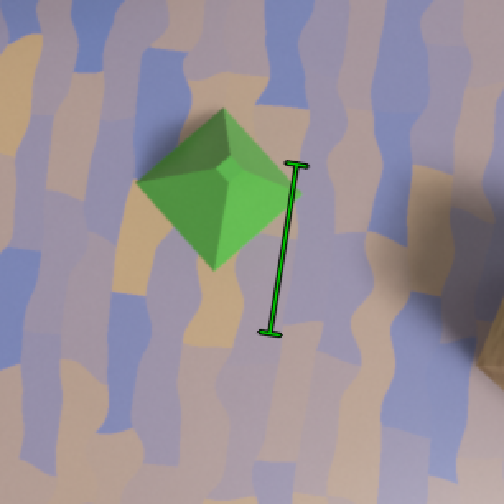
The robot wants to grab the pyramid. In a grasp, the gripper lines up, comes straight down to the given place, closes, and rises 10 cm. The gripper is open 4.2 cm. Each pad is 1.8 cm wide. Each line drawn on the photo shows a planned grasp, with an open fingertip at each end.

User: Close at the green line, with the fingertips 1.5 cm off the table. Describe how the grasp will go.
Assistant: A finger catches its edge, and pushes it aside.
